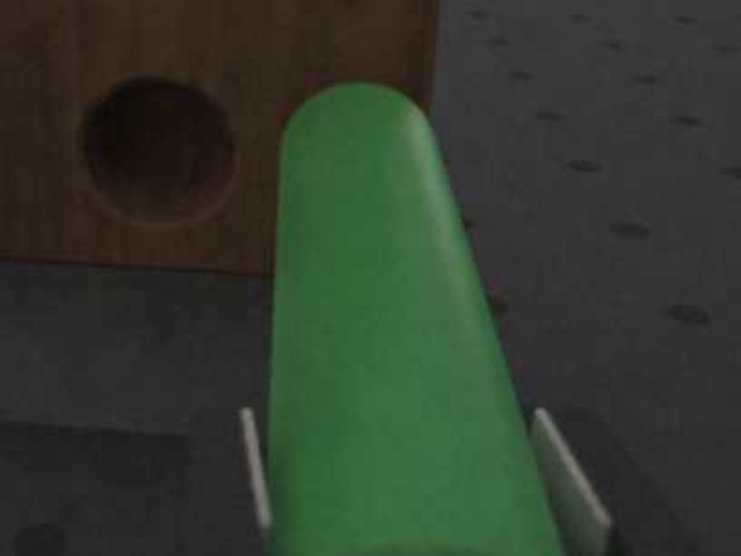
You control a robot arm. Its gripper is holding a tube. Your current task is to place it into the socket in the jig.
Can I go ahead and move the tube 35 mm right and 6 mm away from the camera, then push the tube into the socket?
No. That move goes the wrong way. Shift the tube 35 mm left and 6 mm away from the camera. Then slide it straight in.
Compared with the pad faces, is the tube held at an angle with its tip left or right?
right
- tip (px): x=357, y=155
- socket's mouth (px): x=157, y=155
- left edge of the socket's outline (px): x=82, y=148
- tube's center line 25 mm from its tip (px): x=365, y=217
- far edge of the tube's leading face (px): x=348, y=225
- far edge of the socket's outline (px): x=152, y=224
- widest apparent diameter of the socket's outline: 153 px
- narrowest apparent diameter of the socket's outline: 140 px
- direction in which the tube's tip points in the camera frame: [0.14, -0.32, 0.94]
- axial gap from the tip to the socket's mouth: 5 mm
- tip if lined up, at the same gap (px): x=154, y=166
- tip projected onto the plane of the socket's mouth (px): x=356, y=145
